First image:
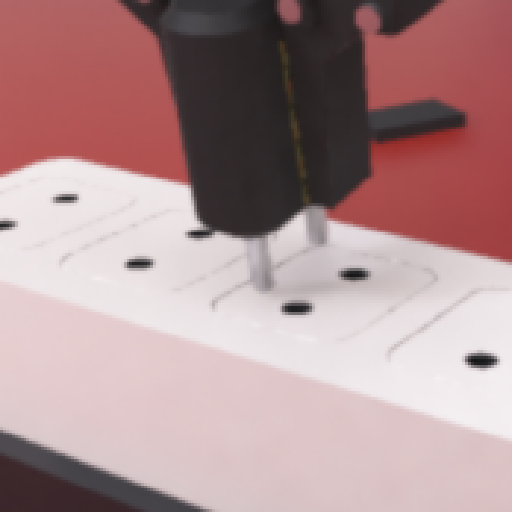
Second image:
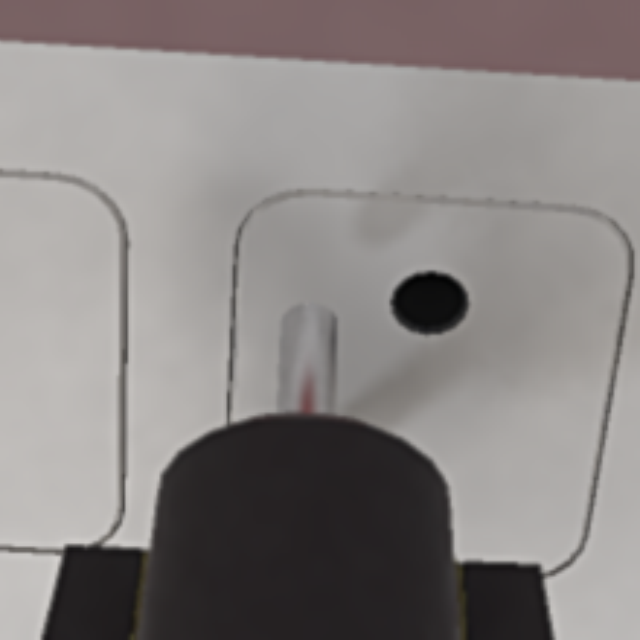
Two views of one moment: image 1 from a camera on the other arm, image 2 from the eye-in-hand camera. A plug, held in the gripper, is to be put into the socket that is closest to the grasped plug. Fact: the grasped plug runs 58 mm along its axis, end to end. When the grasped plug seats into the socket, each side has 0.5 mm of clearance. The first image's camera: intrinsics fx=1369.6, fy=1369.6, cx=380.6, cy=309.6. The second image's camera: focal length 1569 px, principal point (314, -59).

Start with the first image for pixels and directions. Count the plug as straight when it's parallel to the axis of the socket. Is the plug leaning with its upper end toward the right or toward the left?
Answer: Its upper end is leaning toward the left.

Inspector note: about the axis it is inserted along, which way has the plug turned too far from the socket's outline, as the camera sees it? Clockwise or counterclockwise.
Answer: counterclockwise

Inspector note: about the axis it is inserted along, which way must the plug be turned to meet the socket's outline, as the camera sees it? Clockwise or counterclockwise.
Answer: clockwise

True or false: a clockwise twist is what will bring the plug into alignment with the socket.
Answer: True

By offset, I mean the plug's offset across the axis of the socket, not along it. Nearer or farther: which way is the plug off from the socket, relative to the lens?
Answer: Farther

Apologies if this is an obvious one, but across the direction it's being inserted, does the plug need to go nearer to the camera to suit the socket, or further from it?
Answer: nearer

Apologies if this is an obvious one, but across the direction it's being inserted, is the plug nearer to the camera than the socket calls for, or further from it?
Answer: further

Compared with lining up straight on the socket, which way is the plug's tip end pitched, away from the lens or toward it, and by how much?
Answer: Away from the lens, 7°

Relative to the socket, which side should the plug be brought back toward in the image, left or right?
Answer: Right

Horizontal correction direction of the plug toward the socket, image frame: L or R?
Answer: R

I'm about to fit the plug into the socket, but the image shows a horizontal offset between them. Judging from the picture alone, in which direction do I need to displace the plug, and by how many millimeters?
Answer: Right, 6.6 mm.
